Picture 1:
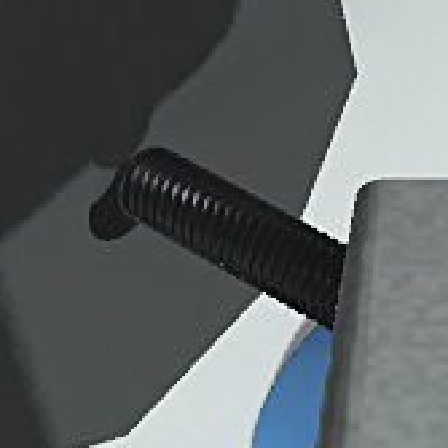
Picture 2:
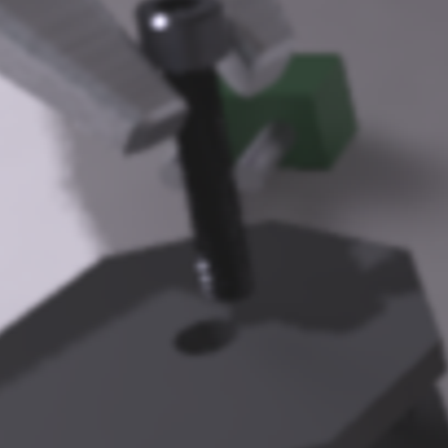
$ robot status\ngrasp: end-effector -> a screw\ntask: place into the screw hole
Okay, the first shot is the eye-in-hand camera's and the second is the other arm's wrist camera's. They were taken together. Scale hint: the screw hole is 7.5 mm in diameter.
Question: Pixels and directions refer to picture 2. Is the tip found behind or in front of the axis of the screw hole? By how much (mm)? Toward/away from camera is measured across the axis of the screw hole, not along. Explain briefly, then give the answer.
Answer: Picture 2: tip at (229, 291), screw hole at (206, 336)
Picture 1: tip at (144, 180), screw hole at (124, 199)
Let g be the gap along the axis, d the offset away from picture 2's camera, and s the offset to the right in picture 2
s ≈ 3.8 mm
In picture 2 it looks 4.3 mm out along the axis: 0.86 g + 0.51 d = 4.3
In picture 1 it looks 0.4 mm out along the axis: 0.83 g - 0.49 d - 0.27 s = 0.4
Solving: g = 3.4 mm, d = 2.8 mm
Answer: behind, 2.8 mm
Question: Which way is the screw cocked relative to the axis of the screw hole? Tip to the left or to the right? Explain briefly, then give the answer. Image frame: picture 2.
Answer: Tip at (229, 291)
30 mm back along its center line: (184, 40)
If it were straight, that would be at (159, 47)
The difference has a component of 25.5 px to the right
At about 9.76 px/mm, that's 25.5 / 9.76 = 2.6 mm
Its tail end leans asin(2.6 / 30) = 5° that way, so its tip points to the left
Answer: left
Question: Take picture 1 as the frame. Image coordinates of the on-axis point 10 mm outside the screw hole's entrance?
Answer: (216, 261)
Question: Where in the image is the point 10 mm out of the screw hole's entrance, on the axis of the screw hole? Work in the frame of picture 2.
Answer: (183, 261)
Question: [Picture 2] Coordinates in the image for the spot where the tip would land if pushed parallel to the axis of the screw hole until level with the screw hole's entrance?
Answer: (236, 316)
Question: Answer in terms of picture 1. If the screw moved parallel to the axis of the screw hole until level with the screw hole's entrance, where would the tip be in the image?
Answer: (112, 159)
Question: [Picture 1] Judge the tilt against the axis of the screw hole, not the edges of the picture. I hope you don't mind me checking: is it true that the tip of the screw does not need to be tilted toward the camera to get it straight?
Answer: No
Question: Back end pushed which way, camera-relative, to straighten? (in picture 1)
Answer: Away from the camera.
